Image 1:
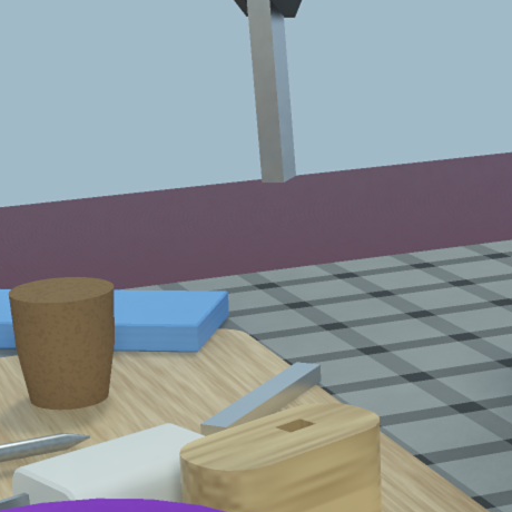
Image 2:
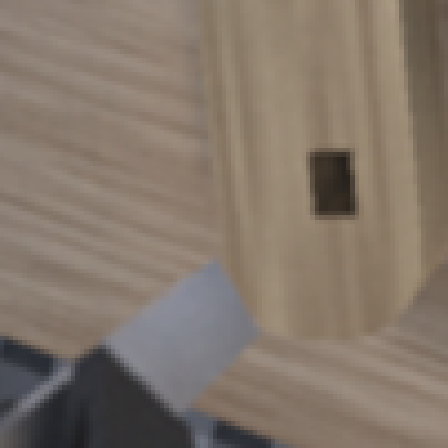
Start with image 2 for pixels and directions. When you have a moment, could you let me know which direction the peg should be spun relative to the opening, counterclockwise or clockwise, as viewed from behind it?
Clockwise
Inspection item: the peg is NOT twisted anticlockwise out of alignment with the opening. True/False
False
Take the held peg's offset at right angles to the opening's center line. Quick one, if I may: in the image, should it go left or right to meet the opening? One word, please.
left
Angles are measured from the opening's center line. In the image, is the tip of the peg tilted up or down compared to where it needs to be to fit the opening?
down
